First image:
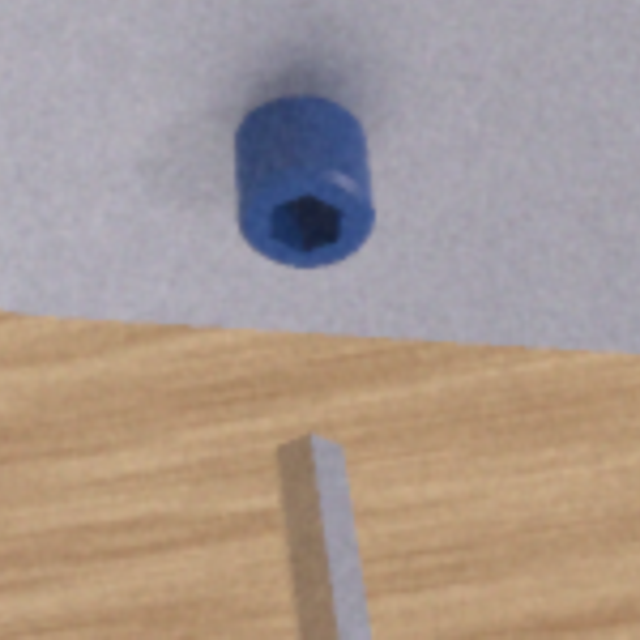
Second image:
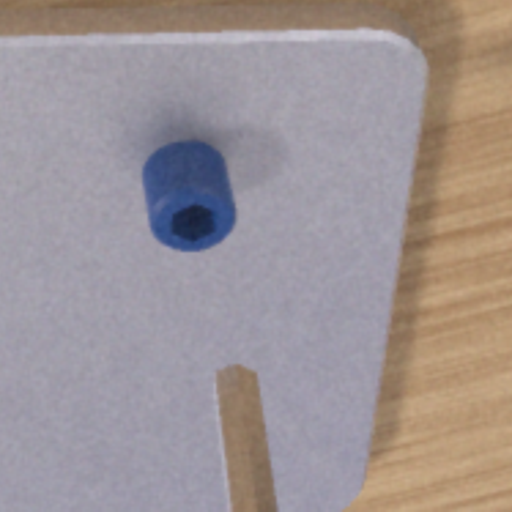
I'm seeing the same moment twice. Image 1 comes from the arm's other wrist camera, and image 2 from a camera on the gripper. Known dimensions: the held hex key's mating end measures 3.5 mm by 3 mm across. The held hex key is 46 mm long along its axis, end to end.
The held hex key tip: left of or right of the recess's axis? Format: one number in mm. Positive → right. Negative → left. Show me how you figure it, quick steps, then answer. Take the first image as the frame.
Leading end at (308, 456), recess at (306, 223)
Gap along the axis ≈ 13.9 mm
Pushed straight in, it lands at (291, 218)
Its miss has a component of 14.3 px left
Scale that way ≈ 19.88 px/mm
Offset = 14.3 / 19.88 = 0.7 mm
So: -0.7
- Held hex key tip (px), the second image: (234, 378)
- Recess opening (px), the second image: (194, 223)
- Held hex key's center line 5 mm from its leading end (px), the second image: (243, 440)
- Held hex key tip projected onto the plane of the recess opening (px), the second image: (203, 225)
